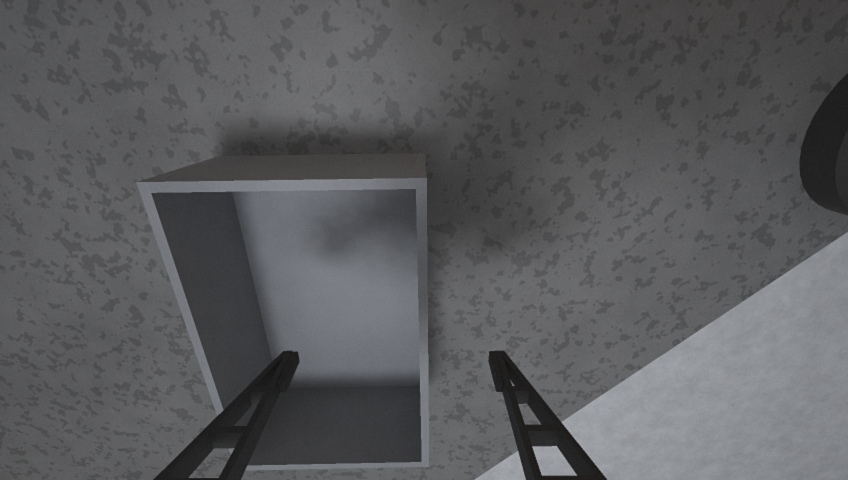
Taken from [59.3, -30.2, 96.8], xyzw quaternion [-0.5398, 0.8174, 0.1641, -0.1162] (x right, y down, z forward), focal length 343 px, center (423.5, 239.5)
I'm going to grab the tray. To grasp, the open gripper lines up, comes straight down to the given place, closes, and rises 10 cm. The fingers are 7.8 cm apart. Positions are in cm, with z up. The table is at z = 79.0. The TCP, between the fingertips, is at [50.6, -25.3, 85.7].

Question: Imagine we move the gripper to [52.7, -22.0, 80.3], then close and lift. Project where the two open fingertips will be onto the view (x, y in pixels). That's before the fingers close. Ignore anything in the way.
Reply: [257, 278] and [400, 278]

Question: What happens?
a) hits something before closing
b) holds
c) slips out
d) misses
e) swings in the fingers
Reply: a

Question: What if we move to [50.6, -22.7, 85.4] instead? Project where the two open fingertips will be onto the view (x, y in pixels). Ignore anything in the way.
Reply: [248, 371] and [429, 370]

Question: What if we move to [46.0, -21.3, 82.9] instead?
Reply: [296, 403] and [437, 403]
